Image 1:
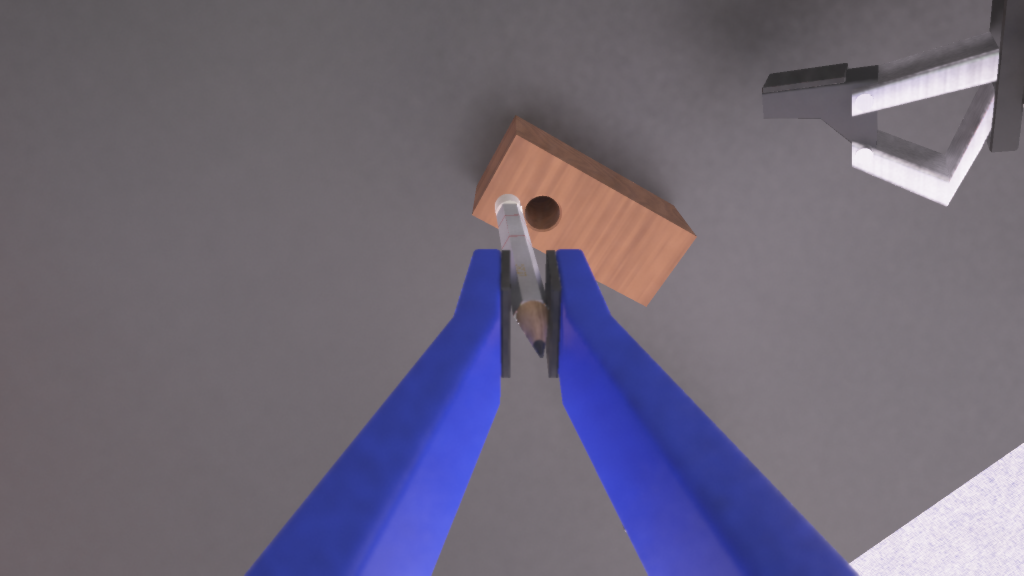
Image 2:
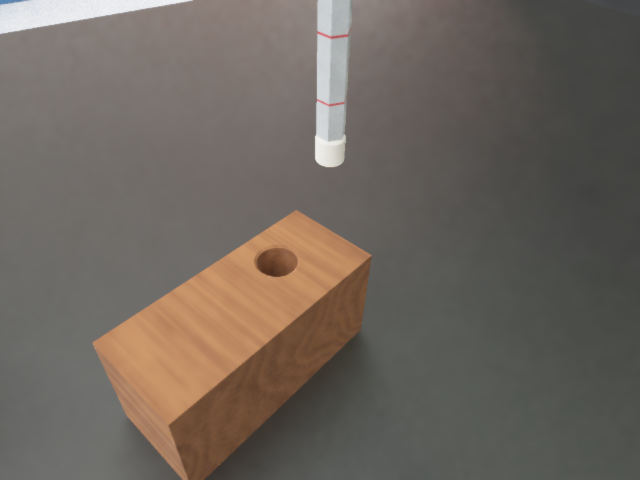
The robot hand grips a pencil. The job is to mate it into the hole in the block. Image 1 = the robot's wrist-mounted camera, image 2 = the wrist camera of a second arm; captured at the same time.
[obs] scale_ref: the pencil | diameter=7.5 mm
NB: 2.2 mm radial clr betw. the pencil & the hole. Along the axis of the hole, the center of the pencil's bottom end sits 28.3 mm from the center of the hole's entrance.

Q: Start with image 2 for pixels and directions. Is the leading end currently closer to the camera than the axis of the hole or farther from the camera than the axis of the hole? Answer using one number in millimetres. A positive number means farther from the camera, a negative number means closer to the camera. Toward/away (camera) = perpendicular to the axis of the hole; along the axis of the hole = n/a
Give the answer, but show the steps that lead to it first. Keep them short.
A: Image 2: leading end at (329, 161), hole at (277, 260)
Image 1: leading end at (507, 205), hole at (542, 213)
Let g be the gap along the axis, d the offset away from image 2's camera, and s the offset to the right in image 2
s ≈ 14.1 mm
In image 2 it looks 25.4 mm out along the axis: 0.71 g + 0.7 d - 0.05 s = 25.4
In image 1 it looks -9.6 mm across the axis (right is positive): -1.0 d - 0.08 s = -9.6
Solving: g = 28.4 mm, d = 8.5 mm
So: 8.5
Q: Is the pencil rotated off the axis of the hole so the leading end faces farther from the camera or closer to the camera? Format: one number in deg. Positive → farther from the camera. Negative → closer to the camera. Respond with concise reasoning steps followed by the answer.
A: If it were straight, the pencil would be seen about 57° from end-on
It's seen about 53° from end-on
Its tail end leans 57 - 53 = 4° closer to the camera, so its leading end points farther from the camera
So: 4
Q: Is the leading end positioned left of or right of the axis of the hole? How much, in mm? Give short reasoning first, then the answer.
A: Leading end at (329, 161), hole at (277, 260)
Gap along the axis ≈ 28.3 mm
Pushed straight in, it lands at (325, 240)
Its miss has a component of 47.9 px right
Scale that way ≈ 3.39 px/mm
Offset = 47.9 / 3.39 = 14.1 mm
So: right, 14.1 mm
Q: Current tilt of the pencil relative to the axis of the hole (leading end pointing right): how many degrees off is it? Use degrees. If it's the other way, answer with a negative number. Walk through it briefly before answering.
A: Leading end at (329, 161)
30 mm back along its center line: (333, 49)
If it were straight, that would be at (336, 45)
The difference has a component of 2.9 px left
At about 4.55 px/mm, that's 2.9 / 4.55 = 0.6 mm
Its tail end leans asin(0.6 / 30) = 1° that way, so its leading end points right
So: 1
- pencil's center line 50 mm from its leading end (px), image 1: (523, 274)
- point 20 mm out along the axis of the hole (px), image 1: (545, 233)
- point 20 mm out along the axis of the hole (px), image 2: (275, 205)
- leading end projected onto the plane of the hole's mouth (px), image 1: (507, 179)
